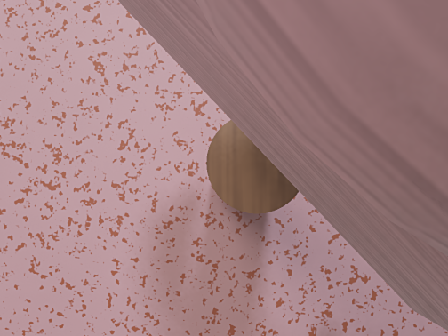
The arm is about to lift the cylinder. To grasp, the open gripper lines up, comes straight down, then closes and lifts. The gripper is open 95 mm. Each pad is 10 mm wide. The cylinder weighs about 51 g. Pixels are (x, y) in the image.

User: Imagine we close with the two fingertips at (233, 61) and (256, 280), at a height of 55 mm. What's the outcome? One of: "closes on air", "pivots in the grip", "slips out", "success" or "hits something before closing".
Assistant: success
